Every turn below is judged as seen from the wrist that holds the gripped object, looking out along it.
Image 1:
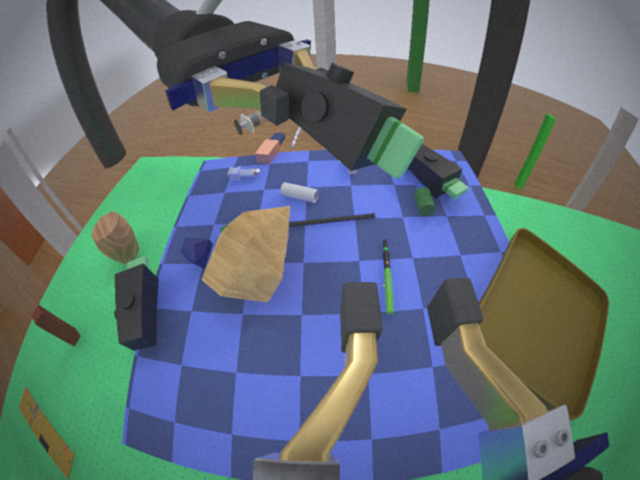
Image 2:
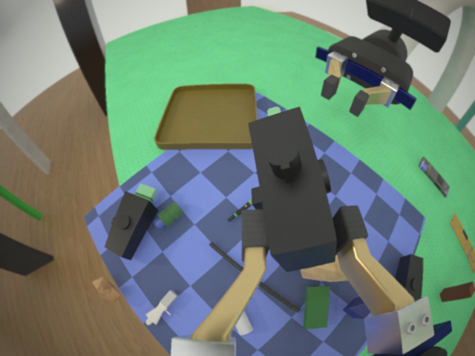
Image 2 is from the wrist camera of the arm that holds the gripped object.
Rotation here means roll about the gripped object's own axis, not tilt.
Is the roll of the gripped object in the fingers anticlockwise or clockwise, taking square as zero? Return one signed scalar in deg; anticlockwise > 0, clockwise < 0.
23
